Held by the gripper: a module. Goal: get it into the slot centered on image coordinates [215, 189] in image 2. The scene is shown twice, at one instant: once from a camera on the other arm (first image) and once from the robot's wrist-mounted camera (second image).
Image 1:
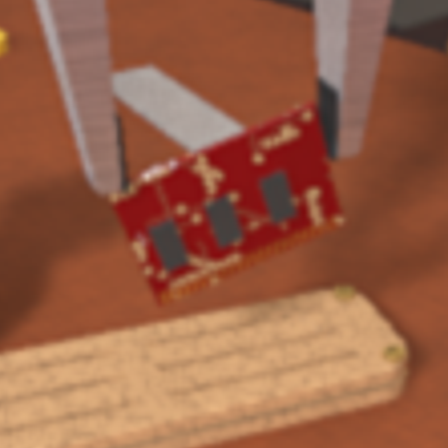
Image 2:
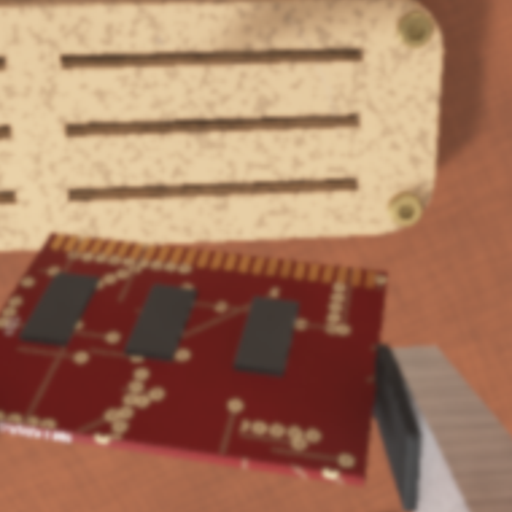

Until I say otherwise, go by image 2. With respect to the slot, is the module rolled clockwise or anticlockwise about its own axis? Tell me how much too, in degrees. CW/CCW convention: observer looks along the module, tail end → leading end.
0°
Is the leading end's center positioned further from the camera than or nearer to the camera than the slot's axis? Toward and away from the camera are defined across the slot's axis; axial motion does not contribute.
nearer
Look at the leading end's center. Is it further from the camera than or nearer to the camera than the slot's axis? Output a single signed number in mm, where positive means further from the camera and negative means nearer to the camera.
-5
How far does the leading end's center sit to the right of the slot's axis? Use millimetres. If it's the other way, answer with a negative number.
-1
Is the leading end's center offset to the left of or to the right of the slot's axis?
left
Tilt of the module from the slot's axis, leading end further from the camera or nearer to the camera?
nearer
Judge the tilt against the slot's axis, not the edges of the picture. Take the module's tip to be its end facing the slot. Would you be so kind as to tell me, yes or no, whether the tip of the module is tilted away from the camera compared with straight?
No
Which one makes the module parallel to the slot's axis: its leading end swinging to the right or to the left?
left
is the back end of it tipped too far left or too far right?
left
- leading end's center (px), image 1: [252, 264]
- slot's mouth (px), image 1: [267, 373]
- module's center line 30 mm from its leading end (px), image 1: [218, 166]
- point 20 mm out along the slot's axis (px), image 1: [265, 307]
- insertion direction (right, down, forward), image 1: [-0.02, 0.80, 0.60]
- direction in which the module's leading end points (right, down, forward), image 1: [0.18, 0.63, 0.76]
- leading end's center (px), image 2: [215, 254]
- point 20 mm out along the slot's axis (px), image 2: [221, 246]
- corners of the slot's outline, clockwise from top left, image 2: [67, 188], [359, 177], [358, 191], [68, 202]
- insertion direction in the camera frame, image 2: [-0.10, -0.29, 0.95]
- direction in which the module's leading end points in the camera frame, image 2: [0.18, -0.41, 0.90]
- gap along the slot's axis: 30 mm
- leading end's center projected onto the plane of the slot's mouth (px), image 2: [206, 166]
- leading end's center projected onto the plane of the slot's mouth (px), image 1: [256, 365]
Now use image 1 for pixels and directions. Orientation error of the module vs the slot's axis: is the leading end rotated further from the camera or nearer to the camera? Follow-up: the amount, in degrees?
further, 12°
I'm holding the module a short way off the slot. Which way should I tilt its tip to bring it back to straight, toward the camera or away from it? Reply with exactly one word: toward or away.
toward
